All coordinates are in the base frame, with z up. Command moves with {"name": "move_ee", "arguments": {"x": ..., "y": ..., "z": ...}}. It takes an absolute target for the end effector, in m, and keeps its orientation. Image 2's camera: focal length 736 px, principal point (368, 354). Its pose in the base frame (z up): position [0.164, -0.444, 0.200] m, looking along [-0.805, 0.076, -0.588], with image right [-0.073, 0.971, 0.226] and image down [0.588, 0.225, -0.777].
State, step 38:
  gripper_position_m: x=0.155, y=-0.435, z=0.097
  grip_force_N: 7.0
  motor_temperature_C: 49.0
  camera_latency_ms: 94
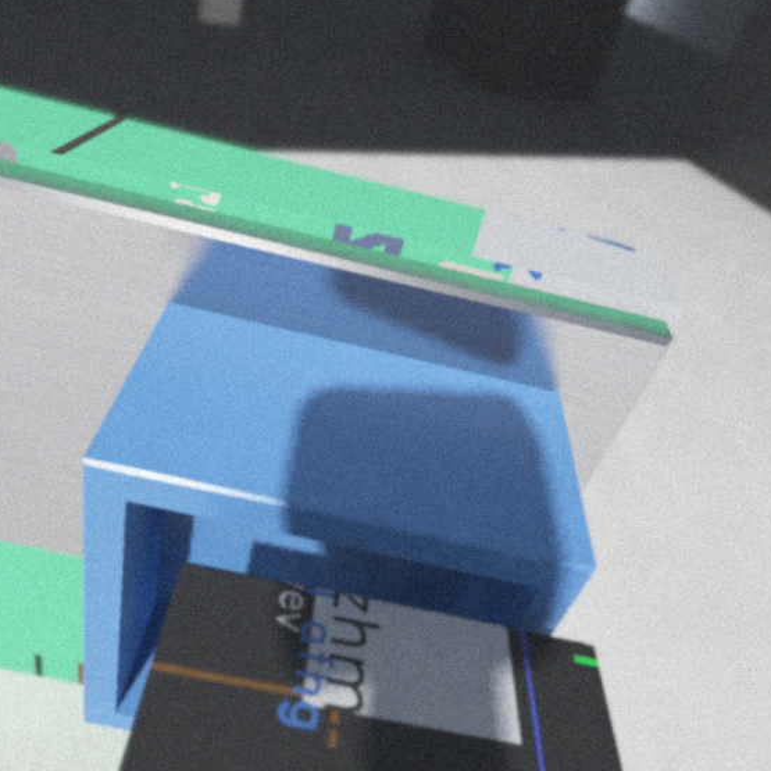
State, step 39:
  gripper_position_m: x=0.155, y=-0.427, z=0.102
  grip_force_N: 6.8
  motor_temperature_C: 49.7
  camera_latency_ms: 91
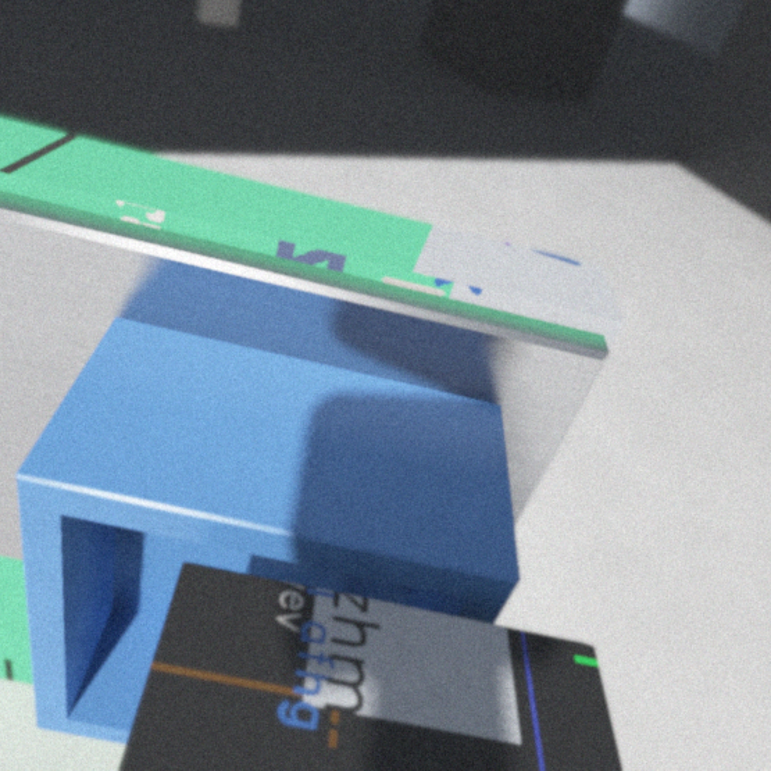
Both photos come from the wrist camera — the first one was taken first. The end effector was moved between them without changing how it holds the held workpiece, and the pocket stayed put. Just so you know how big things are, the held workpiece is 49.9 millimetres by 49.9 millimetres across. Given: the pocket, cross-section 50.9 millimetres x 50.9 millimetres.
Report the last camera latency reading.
91 ms
